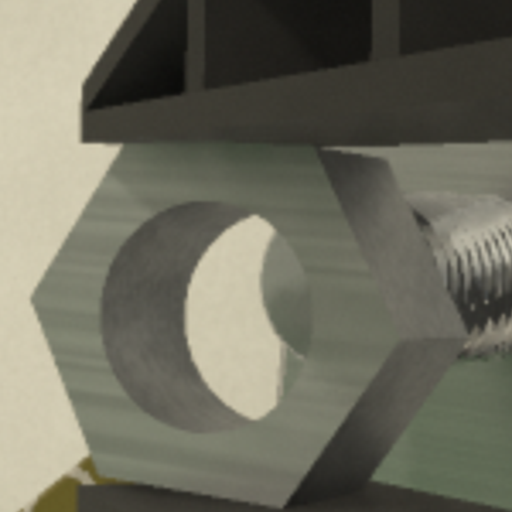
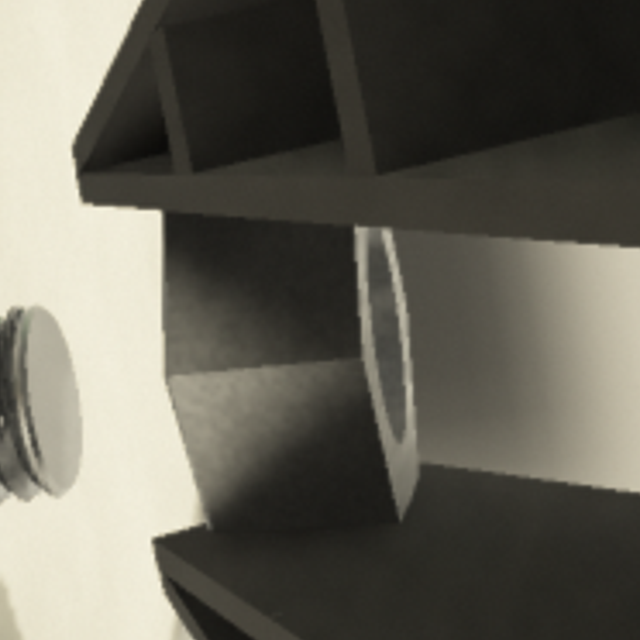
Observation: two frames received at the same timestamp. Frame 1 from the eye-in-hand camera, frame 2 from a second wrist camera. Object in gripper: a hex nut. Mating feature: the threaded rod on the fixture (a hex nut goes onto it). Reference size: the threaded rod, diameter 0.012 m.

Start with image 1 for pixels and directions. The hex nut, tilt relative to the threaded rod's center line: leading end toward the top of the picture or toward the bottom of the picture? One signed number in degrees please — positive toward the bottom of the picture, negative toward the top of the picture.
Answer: 2
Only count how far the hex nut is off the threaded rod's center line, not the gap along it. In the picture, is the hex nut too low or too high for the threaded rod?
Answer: It's too low in the picture.
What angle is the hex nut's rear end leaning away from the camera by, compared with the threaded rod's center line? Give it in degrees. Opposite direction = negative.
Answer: -1
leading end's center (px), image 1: [283, 317]
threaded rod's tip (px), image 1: [341, 282]
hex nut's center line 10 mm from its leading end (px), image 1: [203, 316]
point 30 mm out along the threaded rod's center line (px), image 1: [89, 290]
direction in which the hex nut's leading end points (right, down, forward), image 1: [0.65, 0.04, 0.76]
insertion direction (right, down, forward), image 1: [0.66, 0.00, 0.75]
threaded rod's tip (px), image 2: [55, 398]
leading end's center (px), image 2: [203, 348]
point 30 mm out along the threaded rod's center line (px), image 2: [593, 328]
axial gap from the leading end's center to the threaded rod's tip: 9.4 mm
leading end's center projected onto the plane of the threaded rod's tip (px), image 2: [46, 369]
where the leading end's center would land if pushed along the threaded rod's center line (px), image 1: [350, 313]
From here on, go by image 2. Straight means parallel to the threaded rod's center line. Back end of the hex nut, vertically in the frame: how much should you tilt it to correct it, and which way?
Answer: 2°, up
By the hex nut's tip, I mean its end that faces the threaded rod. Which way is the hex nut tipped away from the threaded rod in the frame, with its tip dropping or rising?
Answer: rising
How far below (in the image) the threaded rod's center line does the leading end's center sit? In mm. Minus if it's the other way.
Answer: -1.8
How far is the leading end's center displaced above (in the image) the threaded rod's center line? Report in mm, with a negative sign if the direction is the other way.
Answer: 1.8
